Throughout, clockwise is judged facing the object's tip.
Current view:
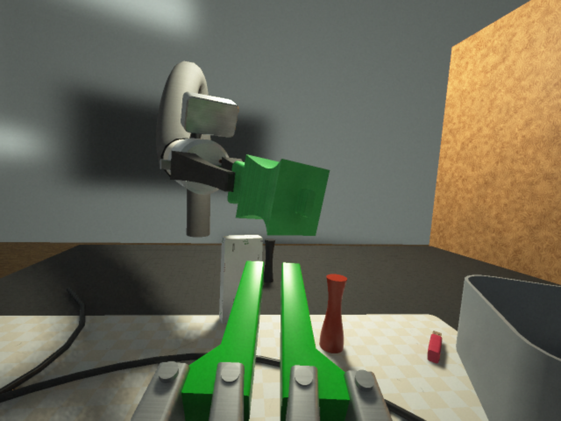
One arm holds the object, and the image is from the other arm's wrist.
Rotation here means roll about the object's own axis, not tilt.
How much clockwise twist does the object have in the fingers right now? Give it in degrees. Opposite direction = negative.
4
